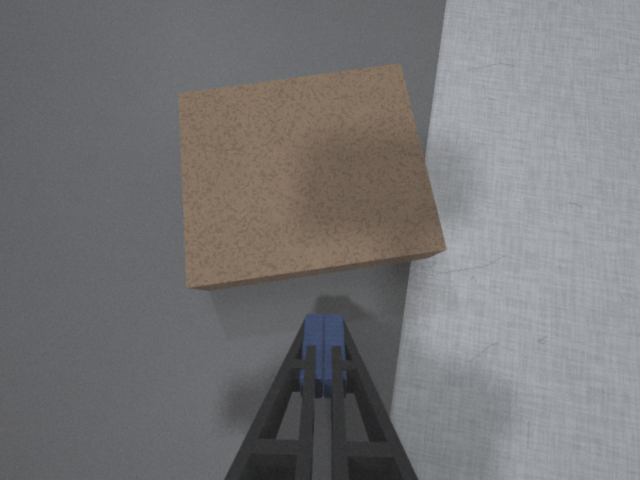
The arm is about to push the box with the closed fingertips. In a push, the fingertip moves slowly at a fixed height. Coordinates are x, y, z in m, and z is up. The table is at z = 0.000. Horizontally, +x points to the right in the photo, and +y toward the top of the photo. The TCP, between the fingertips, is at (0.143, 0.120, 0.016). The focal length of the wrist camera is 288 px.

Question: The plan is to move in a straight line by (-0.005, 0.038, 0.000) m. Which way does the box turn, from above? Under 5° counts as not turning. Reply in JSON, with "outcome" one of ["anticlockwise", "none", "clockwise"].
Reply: {"outcome": "none"}

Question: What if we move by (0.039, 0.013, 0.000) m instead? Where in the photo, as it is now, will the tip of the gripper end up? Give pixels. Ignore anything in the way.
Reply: (422, 288)

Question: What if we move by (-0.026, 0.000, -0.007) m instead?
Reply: (261, 322)
